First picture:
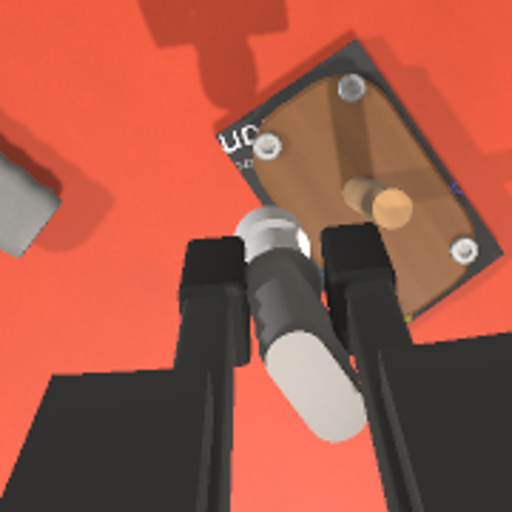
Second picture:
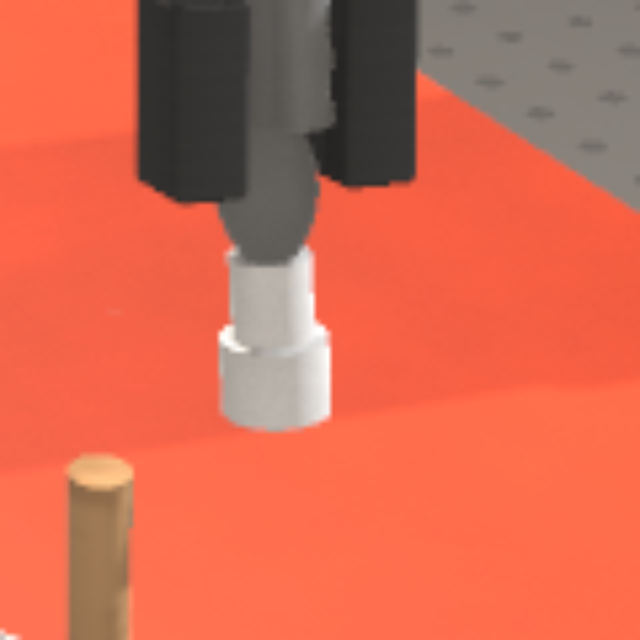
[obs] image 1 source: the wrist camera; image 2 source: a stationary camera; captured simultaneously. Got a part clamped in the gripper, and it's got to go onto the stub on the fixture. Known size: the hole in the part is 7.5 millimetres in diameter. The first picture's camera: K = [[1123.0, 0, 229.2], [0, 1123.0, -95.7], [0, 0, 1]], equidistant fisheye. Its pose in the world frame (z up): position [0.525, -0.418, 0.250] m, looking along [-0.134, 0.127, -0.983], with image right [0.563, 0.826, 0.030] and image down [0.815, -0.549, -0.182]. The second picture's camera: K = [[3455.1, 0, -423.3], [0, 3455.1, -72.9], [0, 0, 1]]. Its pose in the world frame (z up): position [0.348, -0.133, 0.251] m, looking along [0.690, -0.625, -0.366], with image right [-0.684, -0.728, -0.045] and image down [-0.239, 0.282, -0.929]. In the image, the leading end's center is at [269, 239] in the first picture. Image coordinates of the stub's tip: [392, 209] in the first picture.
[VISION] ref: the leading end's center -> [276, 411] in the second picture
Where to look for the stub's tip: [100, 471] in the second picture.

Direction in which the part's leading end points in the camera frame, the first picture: [-0.05, 0.03, 1.00]
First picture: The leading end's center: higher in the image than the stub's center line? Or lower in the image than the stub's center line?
Lower
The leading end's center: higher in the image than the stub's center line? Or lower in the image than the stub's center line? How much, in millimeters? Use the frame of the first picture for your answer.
Lower, 4.8 mm
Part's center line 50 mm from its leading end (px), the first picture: [300, 337]
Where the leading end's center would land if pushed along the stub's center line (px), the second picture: [276, 426]
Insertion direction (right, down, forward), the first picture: [-0.03, 0.18, 0.98]
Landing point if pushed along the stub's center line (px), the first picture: [268, 238]
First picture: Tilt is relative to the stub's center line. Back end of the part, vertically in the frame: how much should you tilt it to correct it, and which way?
9°, up
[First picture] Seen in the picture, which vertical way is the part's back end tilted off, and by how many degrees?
Down, 9°
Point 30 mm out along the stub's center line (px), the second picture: [102, 230]
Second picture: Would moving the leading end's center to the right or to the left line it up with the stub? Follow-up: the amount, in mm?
Left, 19.5 mm
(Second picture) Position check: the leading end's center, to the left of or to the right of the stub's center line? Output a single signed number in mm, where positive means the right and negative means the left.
+19.5
